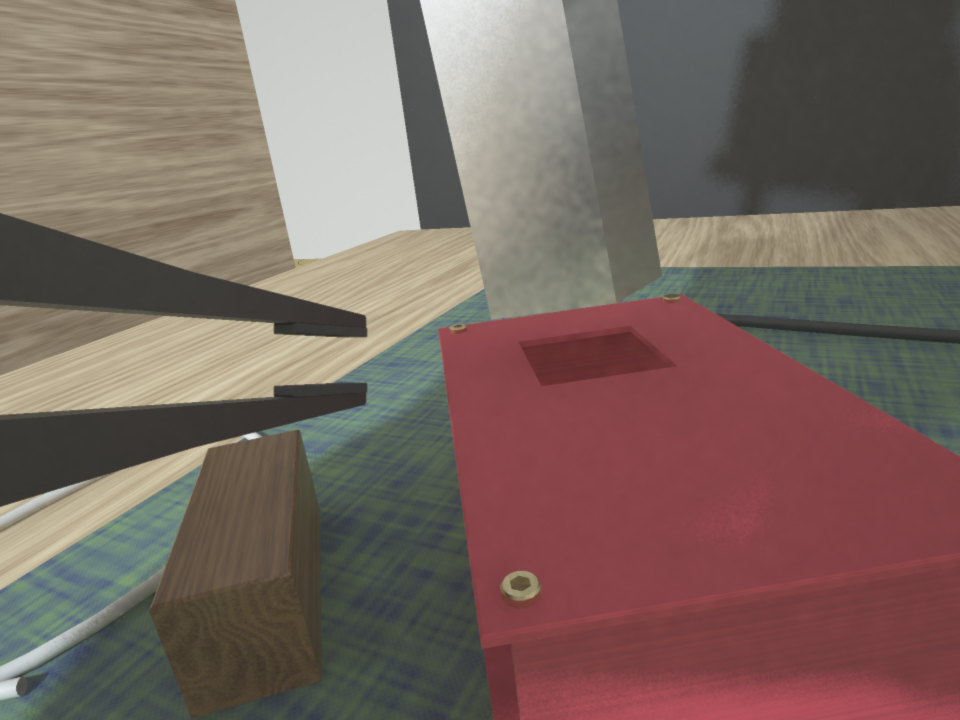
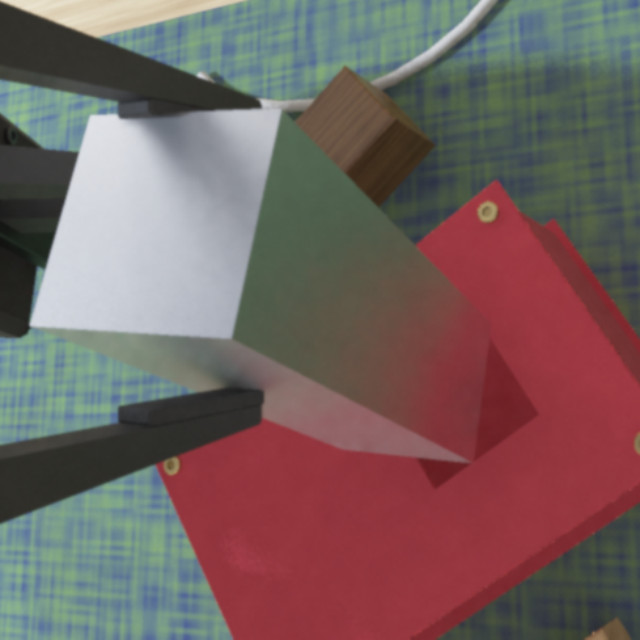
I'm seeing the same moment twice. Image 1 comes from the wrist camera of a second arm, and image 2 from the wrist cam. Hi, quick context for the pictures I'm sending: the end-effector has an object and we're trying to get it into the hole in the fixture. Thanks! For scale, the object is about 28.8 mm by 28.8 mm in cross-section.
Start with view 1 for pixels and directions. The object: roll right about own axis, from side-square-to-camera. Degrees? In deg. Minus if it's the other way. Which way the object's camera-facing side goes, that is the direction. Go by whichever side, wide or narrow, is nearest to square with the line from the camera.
-25.7
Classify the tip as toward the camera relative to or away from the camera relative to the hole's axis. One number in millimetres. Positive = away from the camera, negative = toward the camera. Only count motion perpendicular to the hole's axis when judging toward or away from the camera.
-1.3
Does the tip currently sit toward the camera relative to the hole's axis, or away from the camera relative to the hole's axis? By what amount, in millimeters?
toward, 1.3 mm
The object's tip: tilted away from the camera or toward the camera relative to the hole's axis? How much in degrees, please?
toward, 8.3 degrees
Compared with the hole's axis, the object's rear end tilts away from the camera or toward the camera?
away
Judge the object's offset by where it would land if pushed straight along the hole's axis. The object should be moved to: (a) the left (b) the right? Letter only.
b
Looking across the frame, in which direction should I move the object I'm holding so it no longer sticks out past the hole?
To the right.
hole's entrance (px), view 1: (590, 352)
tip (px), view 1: (578, 297)
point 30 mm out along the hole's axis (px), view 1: (584, 222)
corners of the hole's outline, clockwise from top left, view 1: (518, 341), (630, 325), (677, 366), (541, 386)
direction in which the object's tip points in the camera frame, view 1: [0.22, 0.96, 0.20]
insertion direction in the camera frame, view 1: [0.11, 0.93, 0.36]
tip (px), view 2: (416, 386)
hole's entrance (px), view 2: (451, 396)
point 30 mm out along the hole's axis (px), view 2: (388, 390)
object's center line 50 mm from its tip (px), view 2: (310, 317)
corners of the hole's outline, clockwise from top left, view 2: (371, 379), (468, 304), (539, 414), (434, 490)
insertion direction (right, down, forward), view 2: [0.42, 0.17, 0.89]
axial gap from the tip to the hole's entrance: 13.8 mm
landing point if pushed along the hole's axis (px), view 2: (444, 389)
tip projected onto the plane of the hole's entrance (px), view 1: (582, 355)
